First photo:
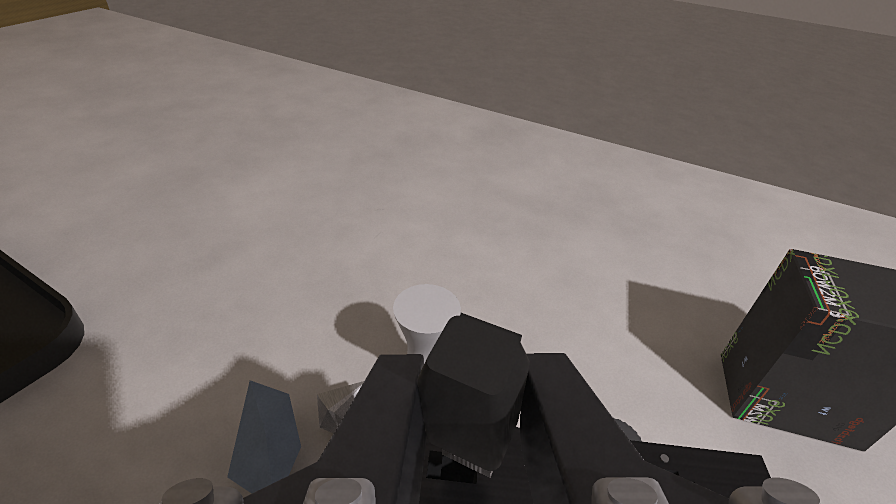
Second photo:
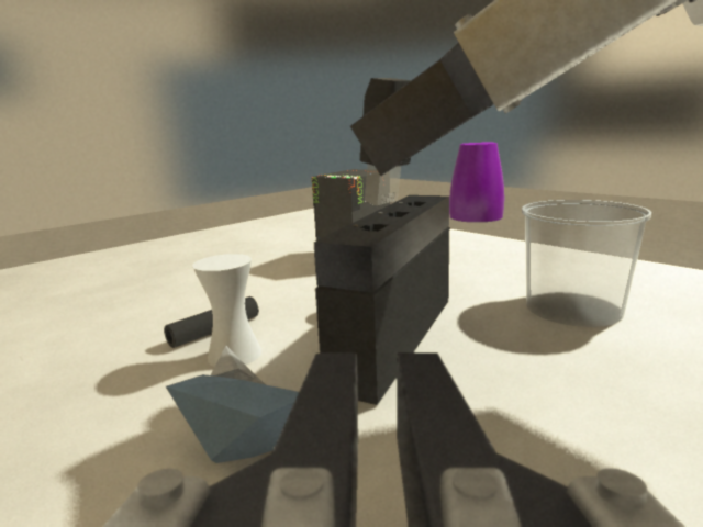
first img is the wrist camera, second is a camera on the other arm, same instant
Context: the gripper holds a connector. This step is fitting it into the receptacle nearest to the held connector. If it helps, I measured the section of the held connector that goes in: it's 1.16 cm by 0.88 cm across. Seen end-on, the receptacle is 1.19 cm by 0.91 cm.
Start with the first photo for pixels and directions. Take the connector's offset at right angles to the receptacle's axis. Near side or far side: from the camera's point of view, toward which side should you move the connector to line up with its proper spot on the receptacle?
Far side

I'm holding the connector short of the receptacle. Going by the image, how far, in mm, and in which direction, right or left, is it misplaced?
4 mm, right

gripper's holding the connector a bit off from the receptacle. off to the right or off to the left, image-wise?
to the right

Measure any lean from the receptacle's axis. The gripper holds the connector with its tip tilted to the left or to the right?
The tip is tilted to the right.

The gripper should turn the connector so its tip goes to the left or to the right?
So the tip goes to the left.

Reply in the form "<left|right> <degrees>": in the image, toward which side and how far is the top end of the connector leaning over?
left 3.4

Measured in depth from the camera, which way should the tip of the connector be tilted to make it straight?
Toward the camera

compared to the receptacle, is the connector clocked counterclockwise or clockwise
clockwise

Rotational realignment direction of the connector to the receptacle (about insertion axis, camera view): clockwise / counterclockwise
counterclockwise

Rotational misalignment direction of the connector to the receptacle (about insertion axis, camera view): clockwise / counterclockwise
clockwise
